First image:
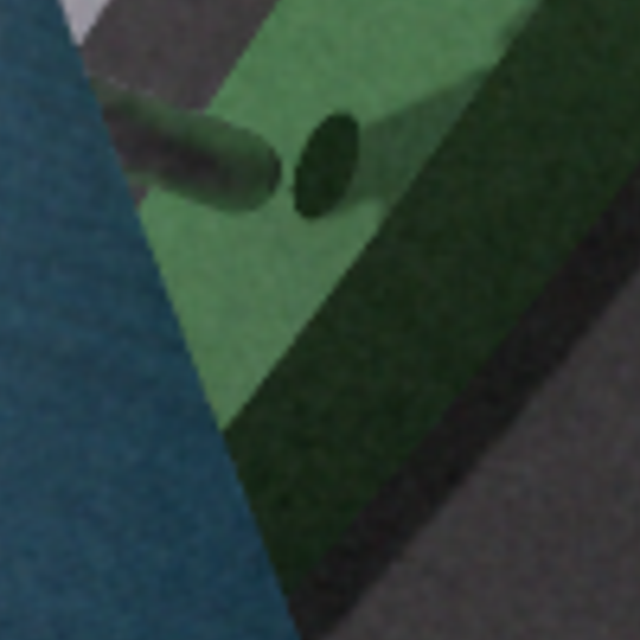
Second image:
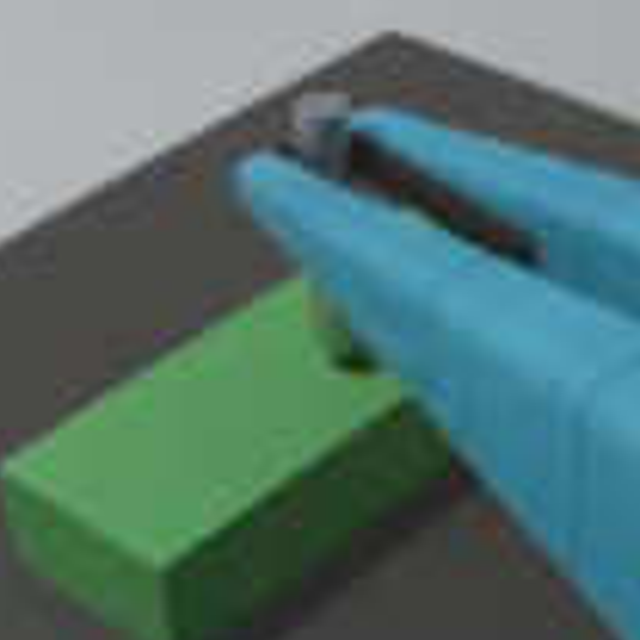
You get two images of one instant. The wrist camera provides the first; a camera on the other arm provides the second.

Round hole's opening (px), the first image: (325, 165)
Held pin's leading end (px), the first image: (272, 184)
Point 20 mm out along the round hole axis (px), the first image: (67, 70)
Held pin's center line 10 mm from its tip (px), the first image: (146, 138)
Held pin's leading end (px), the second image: (339, 350)
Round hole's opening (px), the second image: (362, 355)
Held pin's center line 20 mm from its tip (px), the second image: (329, 204)
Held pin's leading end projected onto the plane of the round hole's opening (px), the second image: (340, 365)
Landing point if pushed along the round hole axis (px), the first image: (299, 193)
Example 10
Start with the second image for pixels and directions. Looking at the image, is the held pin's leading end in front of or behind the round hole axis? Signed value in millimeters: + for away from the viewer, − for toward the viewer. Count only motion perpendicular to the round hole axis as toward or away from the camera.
-1.7
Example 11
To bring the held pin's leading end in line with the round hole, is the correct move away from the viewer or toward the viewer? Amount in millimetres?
1.7 mm away
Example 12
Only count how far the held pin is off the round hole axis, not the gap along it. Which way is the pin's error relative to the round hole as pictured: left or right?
Left
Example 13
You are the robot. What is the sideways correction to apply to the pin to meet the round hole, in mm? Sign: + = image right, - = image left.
+2.7 mm
